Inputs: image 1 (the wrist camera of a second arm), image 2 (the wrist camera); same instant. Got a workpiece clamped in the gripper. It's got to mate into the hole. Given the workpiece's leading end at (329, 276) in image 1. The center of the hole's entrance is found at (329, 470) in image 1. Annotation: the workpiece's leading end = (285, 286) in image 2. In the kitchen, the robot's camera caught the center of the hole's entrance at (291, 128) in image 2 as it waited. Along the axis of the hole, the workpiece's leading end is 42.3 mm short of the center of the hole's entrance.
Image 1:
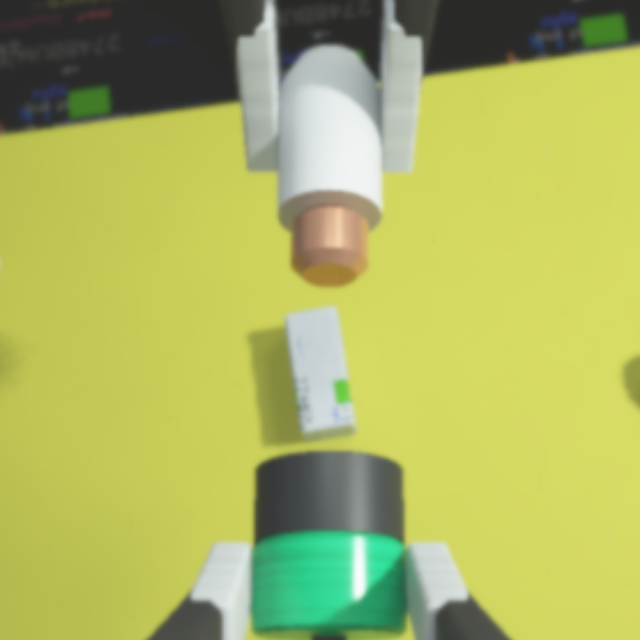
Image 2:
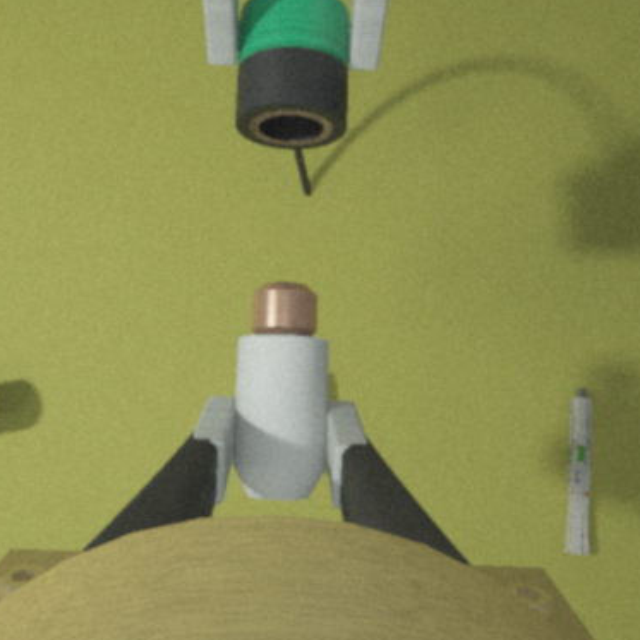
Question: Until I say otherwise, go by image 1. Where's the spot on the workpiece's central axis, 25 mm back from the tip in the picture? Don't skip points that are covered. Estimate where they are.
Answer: (329, 171)
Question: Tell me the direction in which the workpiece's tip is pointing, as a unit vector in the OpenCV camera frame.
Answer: [0.00, 0.96, -0.28]
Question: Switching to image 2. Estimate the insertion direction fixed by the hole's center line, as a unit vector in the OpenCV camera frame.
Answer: [0.03, -0.99, 0.16]
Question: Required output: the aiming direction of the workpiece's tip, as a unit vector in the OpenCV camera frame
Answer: [0.03, -0.99, 0.17]
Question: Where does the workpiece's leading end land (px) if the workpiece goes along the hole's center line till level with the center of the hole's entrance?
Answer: (290, 128)
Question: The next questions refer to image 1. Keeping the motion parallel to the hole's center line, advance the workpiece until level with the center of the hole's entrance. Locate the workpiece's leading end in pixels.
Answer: (329, 469)
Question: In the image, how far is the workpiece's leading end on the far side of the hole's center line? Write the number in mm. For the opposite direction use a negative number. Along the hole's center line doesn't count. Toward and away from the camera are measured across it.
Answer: -0.1
